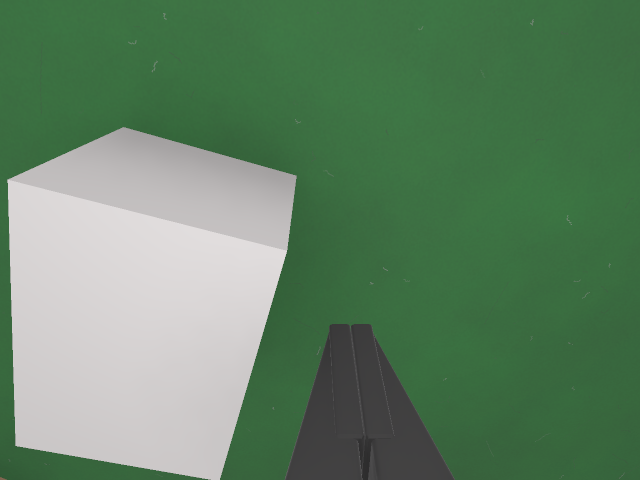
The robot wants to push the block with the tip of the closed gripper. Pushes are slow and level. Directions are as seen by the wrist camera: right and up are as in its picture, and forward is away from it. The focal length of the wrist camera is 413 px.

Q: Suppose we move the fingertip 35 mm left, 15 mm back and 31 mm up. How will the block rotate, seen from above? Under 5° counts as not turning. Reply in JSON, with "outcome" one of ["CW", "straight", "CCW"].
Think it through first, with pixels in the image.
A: The push goes from [349, 351] to [205, 237].
In the image, it goes mostly left.
The center of mass is at [169, 297]. Projected to the push's height, it's at [163, 309].
The push's line passes above the center of mass.
Pushing left, above the center of mass, turns it counterclockwise.
Answer: {"outcome": "CCW"}

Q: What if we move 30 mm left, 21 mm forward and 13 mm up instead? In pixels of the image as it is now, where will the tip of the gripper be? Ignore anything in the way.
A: [252, 291]
